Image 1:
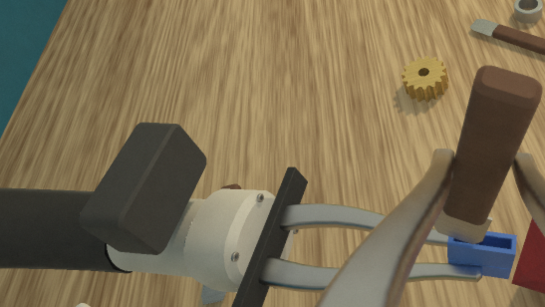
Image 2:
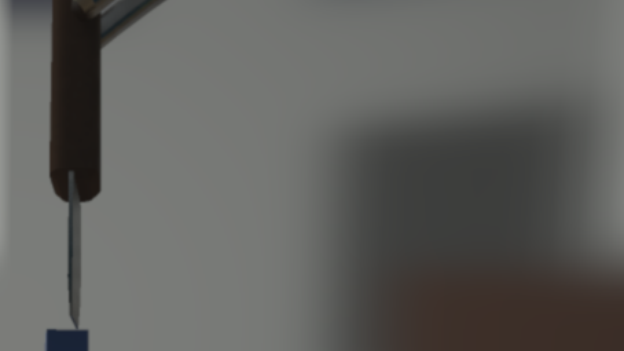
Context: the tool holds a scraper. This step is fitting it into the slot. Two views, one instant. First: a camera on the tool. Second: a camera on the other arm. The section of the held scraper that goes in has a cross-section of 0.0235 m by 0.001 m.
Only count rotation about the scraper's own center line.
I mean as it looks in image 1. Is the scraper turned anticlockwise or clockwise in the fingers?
clockwise

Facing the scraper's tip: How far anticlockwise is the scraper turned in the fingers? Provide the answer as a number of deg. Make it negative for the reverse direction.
13
